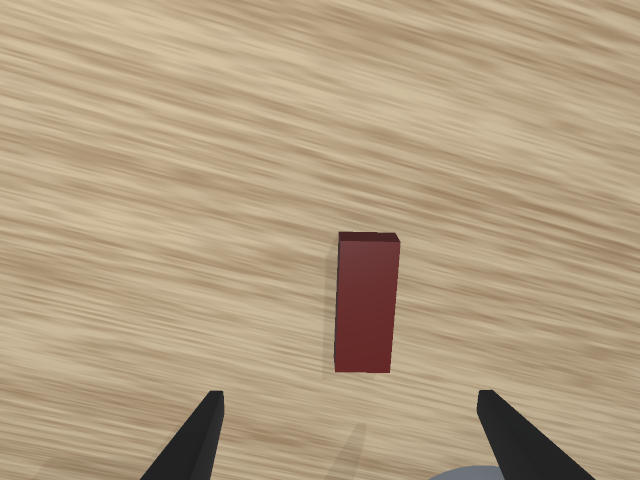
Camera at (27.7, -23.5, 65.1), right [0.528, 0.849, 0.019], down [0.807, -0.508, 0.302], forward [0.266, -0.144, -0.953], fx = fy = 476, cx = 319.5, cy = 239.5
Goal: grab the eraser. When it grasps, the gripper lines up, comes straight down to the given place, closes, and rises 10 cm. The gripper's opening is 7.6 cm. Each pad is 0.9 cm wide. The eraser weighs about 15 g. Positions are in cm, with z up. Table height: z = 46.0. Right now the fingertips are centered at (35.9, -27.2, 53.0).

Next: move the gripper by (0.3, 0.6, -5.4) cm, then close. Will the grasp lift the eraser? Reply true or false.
false

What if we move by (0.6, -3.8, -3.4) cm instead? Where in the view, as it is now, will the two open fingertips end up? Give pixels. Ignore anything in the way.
(166, 401) and (365, 400)
